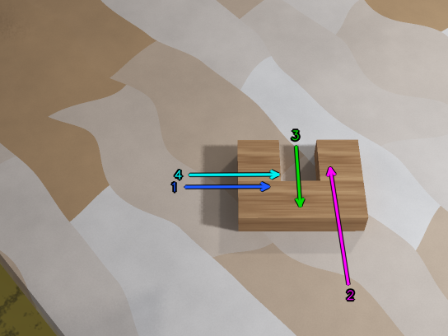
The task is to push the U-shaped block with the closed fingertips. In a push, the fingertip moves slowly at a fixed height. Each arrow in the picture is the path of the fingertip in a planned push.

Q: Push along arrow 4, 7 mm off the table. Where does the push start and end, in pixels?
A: From (189, 174) to (277, 174)

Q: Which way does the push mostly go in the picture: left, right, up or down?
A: right

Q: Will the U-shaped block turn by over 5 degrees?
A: Yes.
